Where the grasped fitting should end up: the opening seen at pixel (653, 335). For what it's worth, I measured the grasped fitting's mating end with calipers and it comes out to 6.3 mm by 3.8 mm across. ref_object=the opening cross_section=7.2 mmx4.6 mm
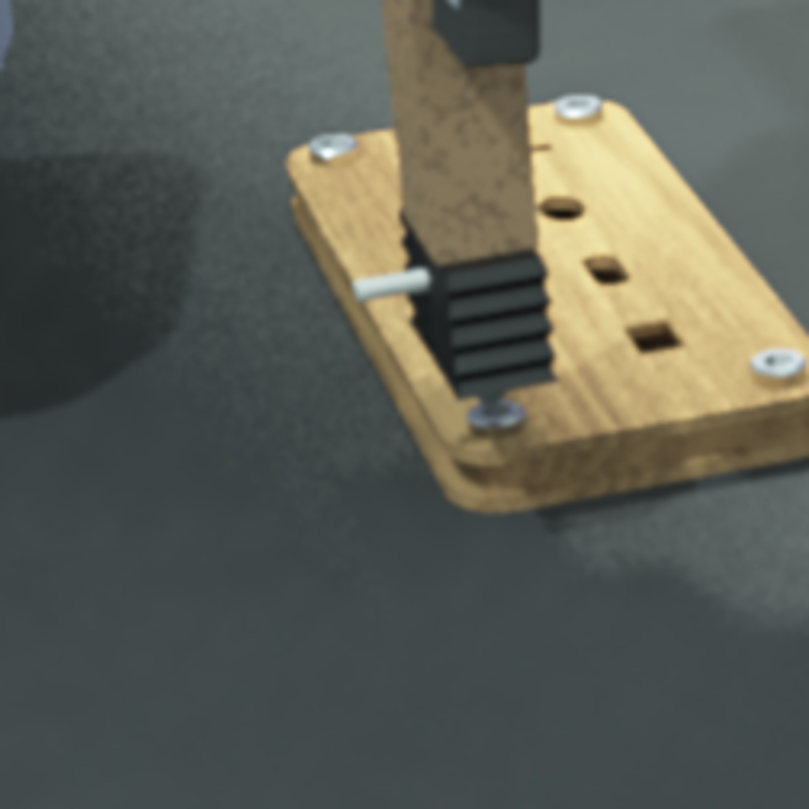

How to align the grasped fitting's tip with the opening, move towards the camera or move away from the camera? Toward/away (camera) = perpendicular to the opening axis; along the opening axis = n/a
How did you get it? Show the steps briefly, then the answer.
Tip at (487, 399), opening at (653, 335)
Gap along the axis ≈ 6.9 mm
Pushed straight in, it lands at (493, 465)
Its miss has a component of 116.3 px towards the camera
Scale that way ≈ 4.32 px/mm
Offset = 116.3 / 4.32 = 26.9 mm
So: Away
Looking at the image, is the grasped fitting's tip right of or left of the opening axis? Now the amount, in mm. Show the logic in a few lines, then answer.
Tip at (487, 399), opening at (653, 335)
Gap along the axis ≈ 6.9 mm
Pushed straight in, it lands at (493, 465)
Its miss has a component of 170.6 px left
Scale that way ≈ 10.24 px/mm
Offset = 170.6 / 10.24 = 16.7 mm
So: 16.7 mm left
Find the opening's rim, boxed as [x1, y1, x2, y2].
[622, 318, 685, 353]
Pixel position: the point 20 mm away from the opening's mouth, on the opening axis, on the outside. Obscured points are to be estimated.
(639, 150)
